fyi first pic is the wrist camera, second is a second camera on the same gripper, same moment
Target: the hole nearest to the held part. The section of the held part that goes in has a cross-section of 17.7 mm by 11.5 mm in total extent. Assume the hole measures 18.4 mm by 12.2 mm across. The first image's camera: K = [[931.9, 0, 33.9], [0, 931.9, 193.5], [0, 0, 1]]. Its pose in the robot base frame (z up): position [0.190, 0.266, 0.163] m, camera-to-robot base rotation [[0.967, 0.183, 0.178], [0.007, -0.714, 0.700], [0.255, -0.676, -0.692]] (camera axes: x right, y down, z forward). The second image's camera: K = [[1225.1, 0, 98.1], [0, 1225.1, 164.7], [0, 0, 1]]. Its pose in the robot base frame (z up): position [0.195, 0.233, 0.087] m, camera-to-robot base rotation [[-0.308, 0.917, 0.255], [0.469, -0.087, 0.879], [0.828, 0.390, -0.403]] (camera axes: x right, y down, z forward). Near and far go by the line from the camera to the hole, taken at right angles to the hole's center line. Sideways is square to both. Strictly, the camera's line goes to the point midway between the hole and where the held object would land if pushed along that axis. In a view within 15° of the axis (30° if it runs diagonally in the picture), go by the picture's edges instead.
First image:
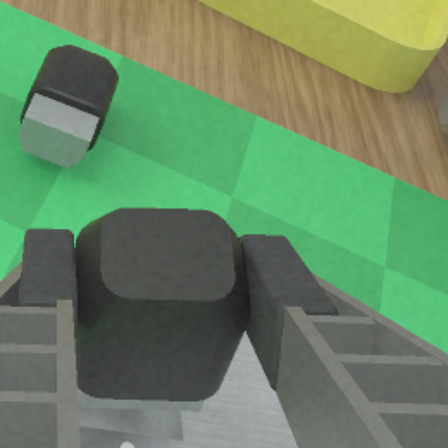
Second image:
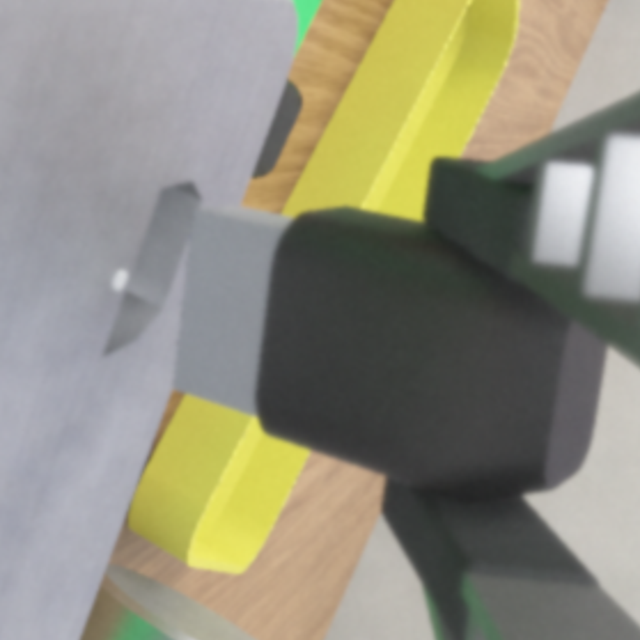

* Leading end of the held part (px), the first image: (137, 373)
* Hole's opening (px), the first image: (123, 397)
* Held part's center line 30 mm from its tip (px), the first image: (161, 276)
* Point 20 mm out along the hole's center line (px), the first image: (169, 321)
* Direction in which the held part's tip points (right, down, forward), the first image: [0.00, 0.55, 0.83]
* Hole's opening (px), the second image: (158, 264)
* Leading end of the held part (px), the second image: (214, 292)
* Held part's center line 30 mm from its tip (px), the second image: (510, 372)
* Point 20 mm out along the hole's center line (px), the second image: (336, 353)
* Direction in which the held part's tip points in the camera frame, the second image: [-0.78, -0.16, 0.61]
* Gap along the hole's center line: 6.6 mm
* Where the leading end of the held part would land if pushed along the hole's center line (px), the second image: (158, 264)
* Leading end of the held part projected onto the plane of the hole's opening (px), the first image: (123, 396)
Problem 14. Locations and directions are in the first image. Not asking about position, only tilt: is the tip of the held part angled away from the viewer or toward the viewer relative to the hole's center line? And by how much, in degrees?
Away, 17°
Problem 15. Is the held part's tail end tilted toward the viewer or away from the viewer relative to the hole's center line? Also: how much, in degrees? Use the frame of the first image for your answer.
Toward, 17°
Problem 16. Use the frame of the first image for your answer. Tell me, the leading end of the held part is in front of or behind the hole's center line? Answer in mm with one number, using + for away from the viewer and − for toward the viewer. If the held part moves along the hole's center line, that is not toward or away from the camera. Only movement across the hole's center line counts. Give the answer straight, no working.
0.2
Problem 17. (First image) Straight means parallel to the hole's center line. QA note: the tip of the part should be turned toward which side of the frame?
Left
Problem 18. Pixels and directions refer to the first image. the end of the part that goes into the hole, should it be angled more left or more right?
left
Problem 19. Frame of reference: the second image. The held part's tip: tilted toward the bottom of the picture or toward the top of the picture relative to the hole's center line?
Down
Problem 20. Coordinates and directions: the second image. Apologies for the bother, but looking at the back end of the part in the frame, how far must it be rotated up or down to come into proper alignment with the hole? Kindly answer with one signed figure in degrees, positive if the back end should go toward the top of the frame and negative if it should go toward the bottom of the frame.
-10°
